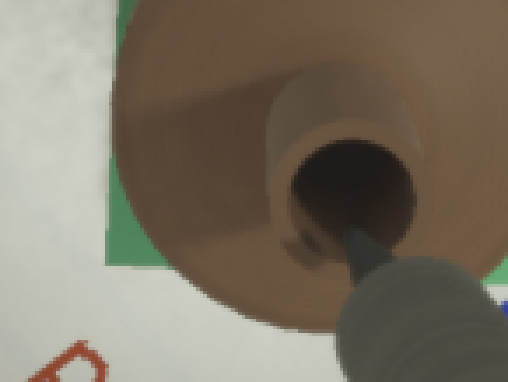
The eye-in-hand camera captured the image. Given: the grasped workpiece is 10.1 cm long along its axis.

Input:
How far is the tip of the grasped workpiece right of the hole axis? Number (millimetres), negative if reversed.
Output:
0
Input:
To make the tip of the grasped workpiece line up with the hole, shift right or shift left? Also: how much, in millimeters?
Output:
0 mm
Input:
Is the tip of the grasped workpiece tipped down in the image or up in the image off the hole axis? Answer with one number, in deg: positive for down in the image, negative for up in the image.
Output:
-1.5
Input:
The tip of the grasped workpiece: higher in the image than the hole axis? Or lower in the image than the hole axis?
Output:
Lower
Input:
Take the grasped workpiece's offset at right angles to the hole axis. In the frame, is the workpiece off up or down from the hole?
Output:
down
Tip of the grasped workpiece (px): [351, 235]
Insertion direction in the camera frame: [-0.03, -0.15, 0.99]
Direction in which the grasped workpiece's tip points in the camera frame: [-0.17, -0.17, 0.97]
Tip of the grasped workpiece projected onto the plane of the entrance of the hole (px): [351, 234]
